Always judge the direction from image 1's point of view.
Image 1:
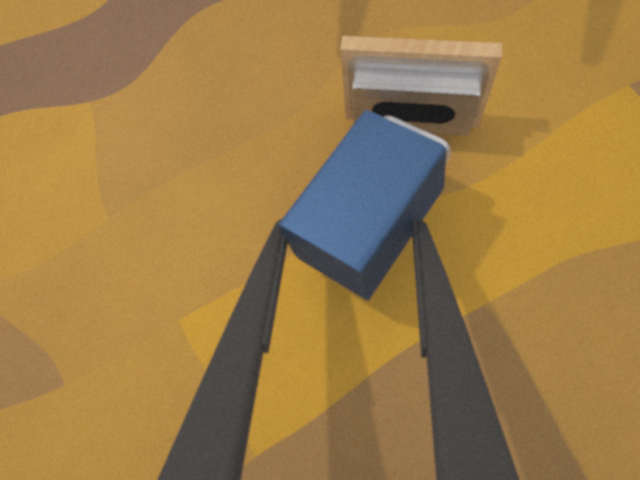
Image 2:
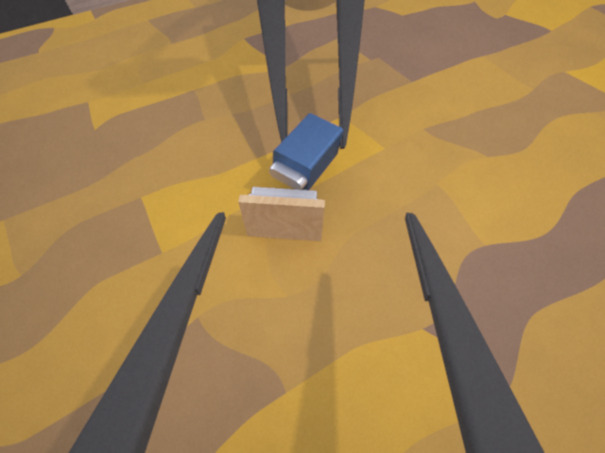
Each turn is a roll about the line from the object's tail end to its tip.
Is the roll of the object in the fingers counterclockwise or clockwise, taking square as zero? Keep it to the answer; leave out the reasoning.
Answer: Counterclockwise

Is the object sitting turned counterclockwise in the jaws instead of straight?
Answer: Yes
